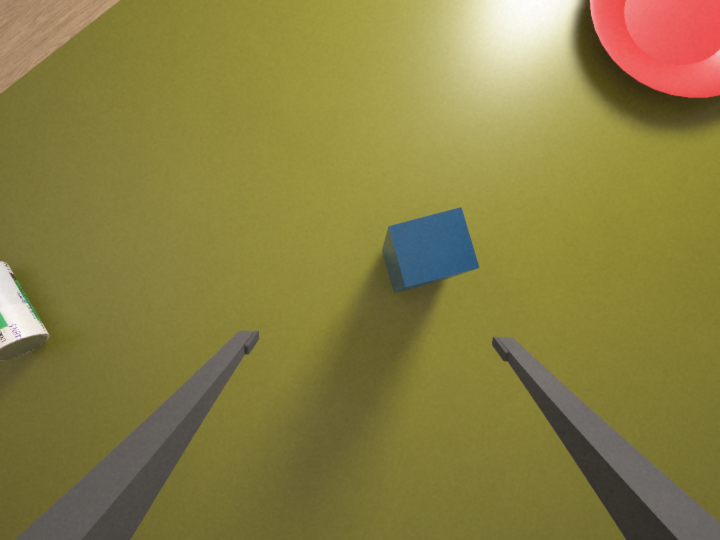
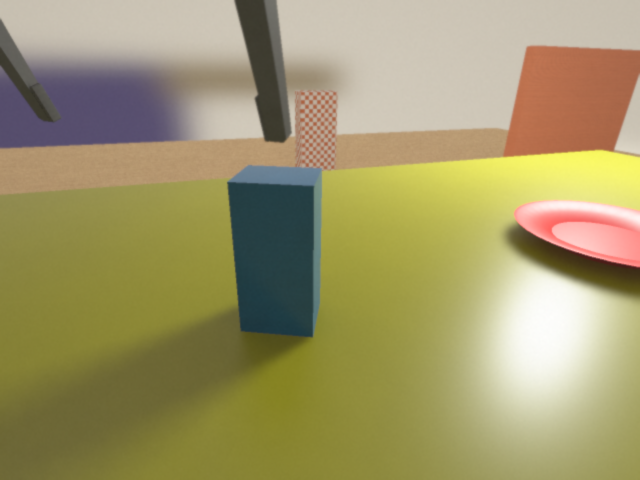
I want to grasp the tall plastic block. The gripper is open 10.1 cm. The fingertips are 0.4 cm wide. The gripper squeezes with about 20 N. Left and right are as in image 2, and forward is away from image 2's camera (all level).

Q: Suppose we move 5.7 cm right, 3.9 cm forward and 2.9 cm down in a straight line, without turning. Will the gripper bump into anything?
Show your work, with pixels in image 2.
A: Path of the gripper's tip: [150, 128] to [304, 179]
Height above the table: 10.6 cm to 7.7 cm
Nothing is in the way.
Answer: No.
